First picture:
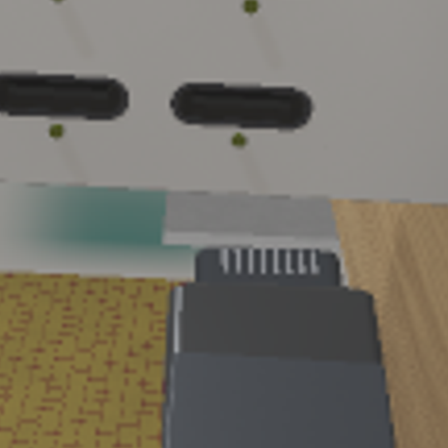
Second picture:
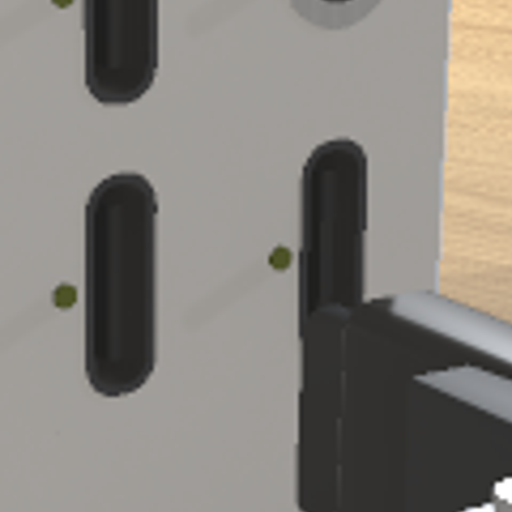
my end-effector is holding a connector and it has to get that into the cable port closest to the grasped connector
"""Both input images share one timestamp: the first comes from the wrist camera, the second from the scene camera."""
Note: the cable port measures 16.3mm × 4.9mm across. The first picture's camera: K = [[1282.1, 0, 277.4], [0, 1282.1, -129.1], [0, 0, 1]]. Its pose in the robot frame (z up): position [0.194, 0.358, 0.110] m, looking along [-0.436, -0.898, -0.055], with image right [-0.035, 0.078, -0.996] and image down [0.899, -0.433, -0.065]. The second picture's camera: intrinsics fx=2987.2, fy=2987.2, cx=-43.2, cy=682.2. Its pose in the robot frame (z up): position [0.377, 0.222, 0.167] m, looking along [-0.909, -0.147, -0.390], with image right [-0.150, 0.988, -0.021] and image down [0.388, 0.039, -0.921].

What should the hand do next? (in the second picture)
Shift the connector 3 mm toward the top of the picture and 1 mm nearer to the camera. Then guide it straight in.
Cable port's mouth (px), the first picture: (241, 106)
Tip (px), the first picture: (267, 261)
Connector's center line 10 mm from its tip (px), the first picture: (270, 332)
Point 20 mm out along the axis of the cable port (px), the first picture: (241, 213)
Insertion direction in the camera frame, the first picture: [-0.02, -0.44, 0.90]
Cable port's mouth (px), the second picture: (121, 285)
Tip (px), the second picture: (321, 410)
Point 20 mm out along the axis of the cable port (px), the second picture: (267, 346)
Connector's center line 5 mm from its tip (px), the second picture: (362, 429)
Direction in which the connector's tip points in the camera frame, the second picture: [-0.49, -0.35, 0.80]
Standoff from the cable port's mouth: 27 mm
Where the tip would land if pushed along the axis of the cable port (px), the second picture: (118, 321)
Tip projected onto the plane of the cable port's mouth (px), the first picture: (264, 109)
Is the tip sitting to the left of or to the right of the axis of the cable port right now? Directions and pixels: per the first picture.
Right
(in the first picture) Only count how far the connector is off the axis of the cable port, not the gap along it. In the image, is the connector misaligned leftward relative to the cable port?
No
